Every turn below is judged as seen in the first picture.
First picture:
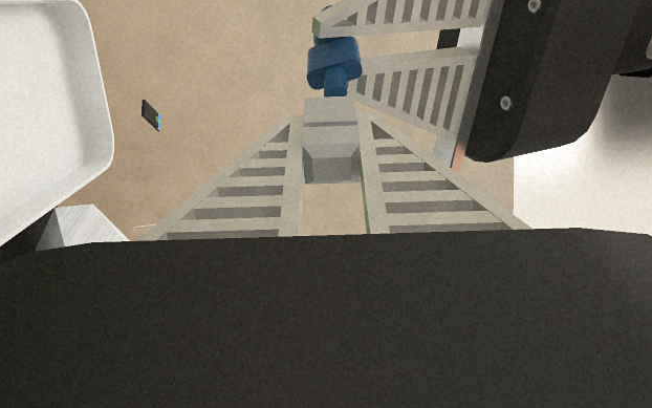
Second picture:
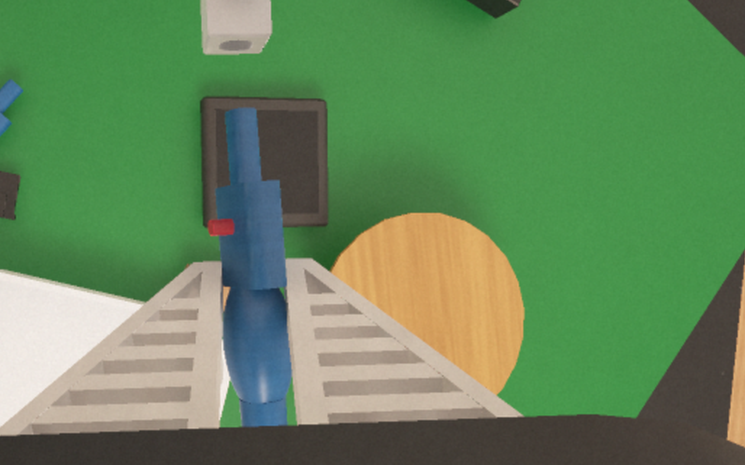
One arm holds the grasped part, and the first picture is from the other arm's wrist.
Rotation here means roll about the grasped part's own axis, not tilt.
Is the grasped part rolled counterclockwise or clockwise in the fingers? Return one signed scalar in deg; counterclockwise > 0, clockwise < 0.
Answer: 23
